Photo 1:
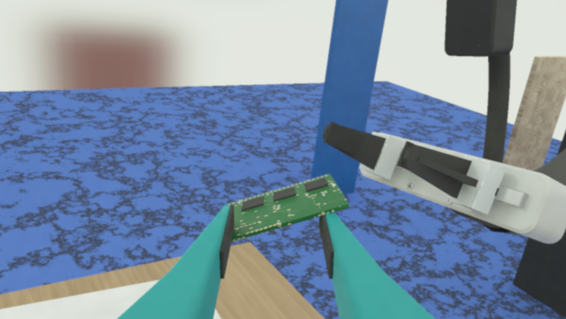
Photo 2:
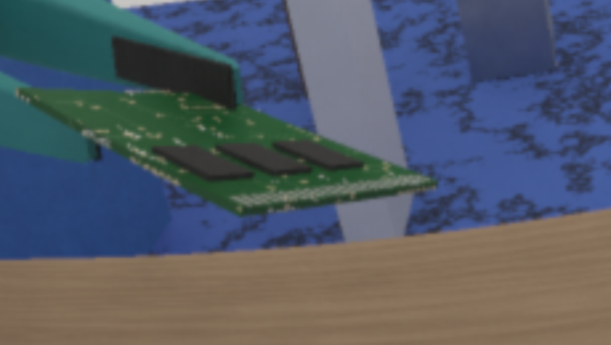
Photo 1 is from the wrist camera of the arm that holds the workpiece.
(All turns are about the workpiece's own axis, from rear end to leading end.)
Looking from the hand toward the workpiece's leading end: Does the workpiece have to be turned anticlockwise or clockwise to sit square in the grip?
clockwise

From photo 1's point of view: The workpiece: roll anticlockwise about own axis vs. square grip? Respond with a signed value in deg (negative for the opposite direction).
17

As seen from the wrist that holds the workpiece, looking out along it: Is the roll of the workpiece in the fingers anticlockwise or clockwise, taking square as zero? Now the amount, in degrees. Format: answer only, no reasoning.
anticlockwise, 17°
